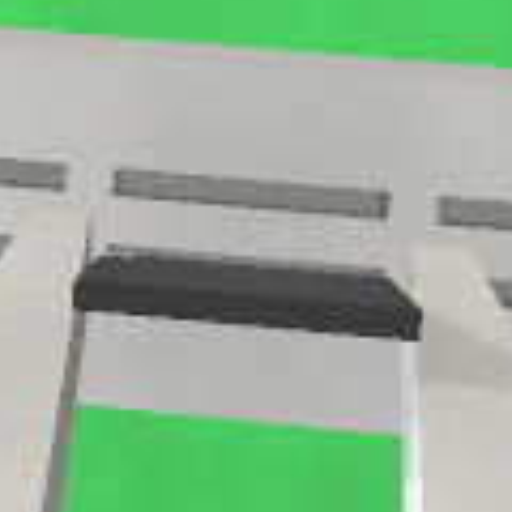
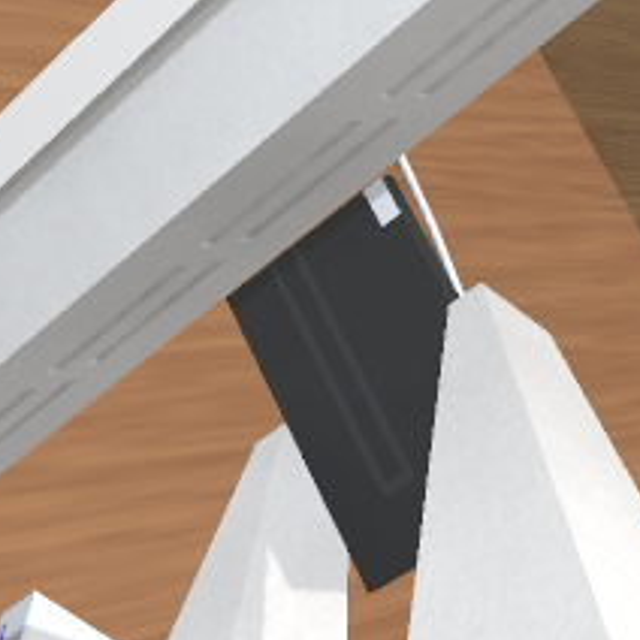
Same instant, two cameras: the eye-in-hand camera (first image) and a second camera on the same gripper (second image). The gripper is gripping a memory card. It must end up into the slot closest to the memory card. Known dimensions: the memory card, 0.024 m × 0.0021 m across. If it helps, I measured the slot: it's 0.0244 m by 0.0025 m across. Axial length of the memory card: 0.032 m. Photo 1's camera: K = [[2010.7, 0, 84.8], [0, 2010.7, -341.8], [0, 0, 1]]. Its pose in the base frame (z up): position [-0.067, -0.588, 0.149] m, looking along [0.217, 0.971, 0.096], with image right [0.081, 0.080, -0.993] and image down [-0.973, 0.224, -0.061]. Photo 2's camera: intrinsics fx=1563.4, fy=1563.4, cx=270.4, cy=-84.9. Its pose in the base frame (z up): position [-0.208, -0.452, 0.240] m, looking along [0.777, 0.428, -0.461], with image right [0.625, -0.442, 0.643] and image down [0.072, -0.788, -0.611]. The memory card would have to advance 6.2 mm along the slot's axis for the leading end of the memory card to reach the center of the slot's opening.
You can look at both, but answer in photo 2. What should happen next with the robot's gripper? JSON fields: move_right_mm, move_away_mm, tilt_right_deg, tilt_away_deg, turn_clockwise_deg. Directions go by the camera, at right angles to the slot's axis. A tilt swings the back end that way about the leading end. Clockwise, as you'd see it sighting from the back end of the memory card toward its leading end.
{"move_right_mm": 0.1, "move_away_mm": 0.1, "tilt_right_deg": 0, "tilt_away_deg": 0, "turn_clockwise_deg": 0}

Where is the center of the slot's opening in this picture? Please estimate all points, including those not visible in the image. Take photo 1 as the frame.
(245, 270)

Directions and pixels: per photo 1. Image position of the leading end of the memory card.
(245, 277)

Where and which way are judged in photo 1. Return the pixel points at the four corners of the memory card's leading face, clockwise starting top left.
(104, 252), (389, 277), (388, 303), (102, 277)

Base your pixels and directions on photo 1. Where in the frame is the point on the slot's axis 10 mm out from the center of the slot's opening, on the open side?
(245, 279)

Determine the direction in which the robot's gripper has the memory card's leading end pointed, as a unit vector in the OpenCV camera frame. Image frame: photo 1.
[0.08, 0.23, 0.97]

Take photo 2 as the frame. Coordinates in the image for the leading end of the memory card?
(306, 237)

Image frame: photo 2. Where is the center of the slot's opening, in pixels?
(280, 185)

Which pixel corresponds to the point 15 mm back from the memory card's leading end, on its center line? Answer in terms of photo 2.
(375, 372)

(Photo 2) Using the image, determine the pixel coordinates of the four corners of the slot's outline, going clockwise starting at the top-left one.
(199, 246), (351, 120), (365, 120), (214, 244)

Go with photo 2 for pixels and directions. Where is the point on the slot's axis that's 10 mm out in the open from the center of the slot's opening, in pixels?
(324, 270)

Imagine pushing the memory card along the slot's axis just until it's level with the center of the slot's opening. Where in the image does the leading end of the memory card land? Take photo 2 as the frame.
(279, 185)

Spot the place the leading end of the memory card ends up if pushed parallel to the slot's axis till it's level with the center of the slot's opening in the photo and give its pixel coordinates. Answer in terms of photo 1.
(245, 272)
